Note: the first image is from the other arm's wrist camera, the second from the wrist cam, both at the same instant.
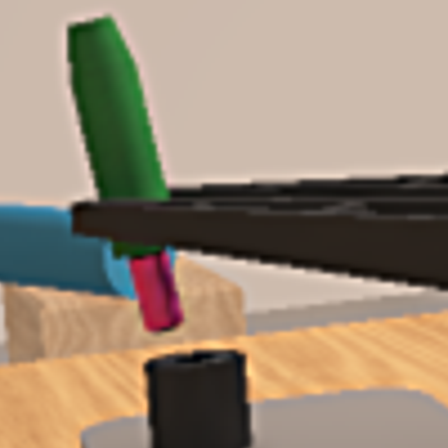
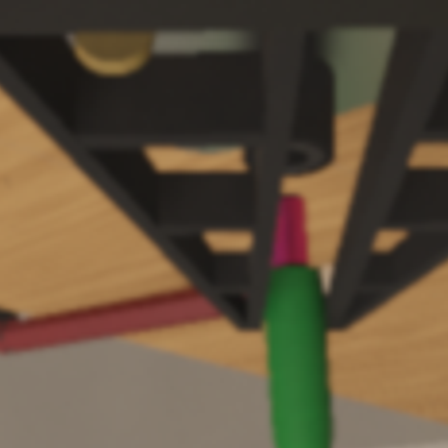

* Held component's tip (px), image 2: (286, 195)
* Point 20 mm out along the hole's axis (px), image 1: (182, 208)
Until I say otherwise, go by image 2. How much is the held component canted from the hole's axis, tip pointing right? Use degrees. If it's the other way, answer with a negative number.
-3
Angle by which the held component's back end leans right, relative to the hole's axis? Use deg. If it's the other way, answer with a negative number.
3
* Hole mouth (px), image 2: (288, 158)
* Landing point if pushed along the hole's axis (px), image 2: (285, 170)
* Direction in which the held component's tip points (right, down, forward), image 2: [-0.07, -1.00, -0.02]
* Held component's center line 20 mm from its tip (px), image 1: (129, 183)
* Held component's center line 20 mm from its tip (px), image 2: (296, 334)
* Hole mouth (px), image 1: (194, 359)
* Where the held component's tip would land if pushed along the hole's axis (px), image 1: (168, 358)
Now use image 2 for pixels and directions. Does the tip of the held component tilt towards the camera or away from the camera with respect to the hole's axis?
Towards
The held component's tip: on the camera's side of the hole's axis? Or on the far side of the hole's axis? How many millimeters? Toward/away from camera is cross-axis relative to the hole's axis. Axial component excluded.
4.0 mm to the far side
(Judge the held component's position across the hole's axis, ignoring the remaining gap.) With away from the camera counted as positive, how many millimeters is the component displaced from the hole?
4.0 mm
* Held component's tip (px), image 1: (165, 330)
